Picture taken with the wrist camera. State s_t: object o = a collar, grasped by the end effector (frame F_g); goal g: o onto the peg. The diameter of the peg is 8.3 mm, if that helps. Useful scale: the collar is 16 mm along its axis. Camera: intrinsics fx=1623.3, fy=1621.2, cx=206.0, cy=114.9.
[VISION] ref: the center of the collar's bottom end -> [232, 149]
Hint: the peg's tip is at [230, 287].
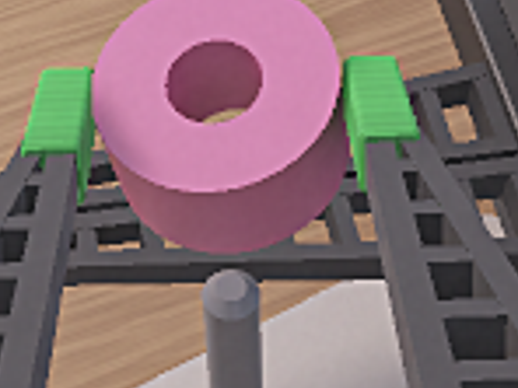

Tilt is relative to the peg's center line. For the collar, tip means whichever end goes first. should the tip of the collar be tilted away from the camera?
no
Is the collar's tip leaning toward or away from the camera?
It's leaning away from the camera.
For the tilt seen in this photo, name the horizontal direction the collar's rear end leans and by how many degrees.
Left, 7°
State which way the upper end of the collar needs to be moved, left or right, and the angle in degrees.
Right, 7 degrees
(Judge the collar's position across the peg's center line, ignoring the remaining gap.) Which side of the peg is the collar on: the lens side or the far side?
the far side
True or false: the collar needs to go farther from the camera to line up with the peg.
False
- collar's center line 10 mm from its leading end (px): [221, 107]
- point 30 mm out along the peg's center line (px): [224, 158]
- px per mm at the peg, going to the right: 7.2
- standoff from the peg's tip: 30 mm
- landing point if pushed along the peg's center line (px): [238, 277]
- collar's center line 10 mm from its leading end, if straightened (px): [230, 99]
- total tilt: 9°
